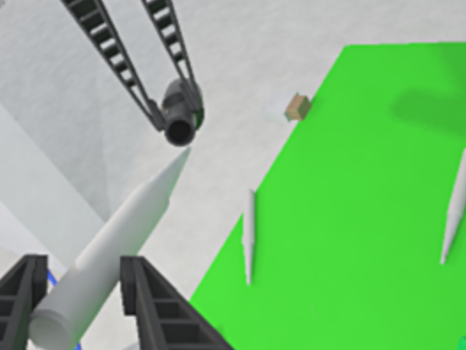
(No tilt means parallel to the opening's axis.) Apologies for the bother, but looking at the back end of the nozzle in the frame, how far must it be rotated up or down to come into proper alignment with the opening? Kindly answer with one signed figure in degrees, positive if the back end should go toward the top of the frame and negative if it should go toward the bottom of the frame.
+7.1°

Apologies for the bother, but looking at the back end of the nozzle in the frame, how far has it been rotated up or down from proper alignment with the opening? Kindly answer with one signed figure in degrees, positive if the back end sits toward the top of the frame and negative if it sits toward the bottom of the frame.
-7.1°

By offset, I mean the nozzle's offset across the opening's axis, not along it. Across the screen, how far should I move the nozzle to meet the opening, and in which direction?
4 mm to the left

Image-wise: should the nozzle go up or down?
Down

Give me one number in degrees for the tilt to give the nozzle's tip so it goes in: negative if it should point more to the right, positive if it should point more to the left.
+12.8°
